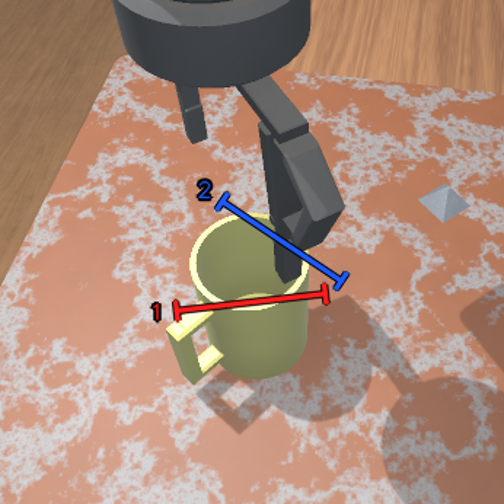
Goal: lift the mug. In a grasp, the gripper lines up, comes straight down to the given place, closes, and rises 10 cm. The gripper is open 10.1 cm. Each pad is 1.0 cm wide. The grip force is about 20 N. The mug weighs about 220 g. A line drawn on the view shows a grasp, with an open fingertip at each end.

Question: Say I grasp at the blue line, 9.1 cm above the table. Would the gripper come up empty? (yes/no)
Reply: yes
